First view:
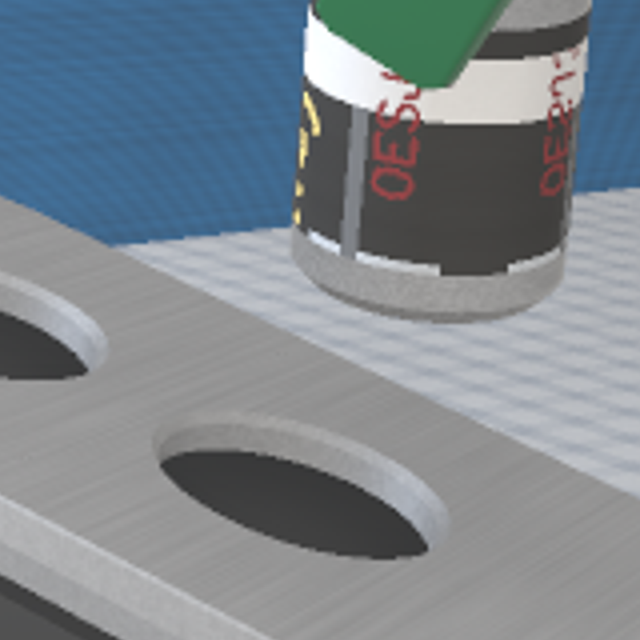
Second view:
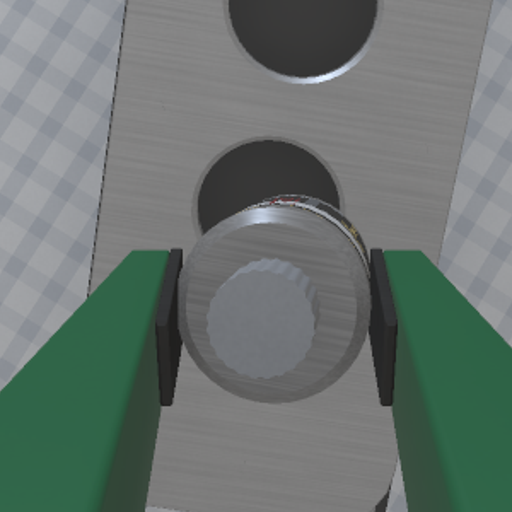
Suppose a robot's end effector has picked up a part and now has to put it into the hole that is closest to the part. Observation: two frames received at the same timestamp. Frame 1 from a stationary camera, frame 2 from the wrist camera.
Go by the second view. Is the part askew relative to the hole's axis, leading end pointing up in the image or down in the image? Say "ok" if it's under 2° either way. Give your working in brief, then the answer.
Leading end at [293, 270]
50 mm back along its center line: [261, 322]
If it were straight, that would be at [300, 385]
The difference has a component of 60.2 px up in the image
At about 7.06 px/mm, that's 60.2 / 7.06 = 8.5 mm
Its rear end leans asin(8.5 / 50) = 10° that way, so its leading end points down in the image
=> Down

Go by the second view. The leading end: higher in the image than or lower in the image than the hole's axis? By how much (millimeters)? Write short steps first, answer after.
Leading end at [293, 270], hole at [268, 212]
Gap along the axis ≈ 24.3 mm
Pushed straight in, it lands at [291, 236]
Its miss has a component of 24.1 px down in the image
Scale that way ≈ 4.55 px/mm
Offset = 24.1 / 4.55 = 5.3 mm
=> Lower, 5.3 mm

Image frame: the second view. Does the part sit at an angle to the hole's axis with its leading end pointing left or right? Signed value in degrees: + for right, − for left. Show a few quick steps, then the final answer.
Leading end at [293, 270]
50 mm back along its center line: [261, 322]
If it were straight, that would be at [300, 385]
The difference has a component of 38.5 px left
At about 7.5 px/mm, that's 38.5 / 7.5 = 5.1 mm
Its rear end leans asin(5.1 / 50) = 6° that way, so its leading end points right
=> 6

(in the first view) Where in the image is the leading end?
[424, 277]

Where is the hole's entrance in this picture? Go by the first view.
[301, 481]

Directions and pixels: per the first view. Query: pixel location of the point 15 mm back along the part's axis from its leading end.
[437, 141]

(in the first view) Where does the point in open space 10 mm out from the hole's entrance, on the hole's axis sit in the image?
[327, 394]

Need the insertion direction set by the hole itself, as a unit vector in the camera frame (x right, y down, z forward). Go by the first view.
[-0.27, 0.95, 0.16]

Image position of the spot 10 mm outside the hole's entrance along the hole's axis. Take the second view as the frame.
[268, 224]

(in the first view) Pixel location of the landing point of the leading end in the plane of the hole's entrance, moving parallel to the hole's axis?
[361, 487]
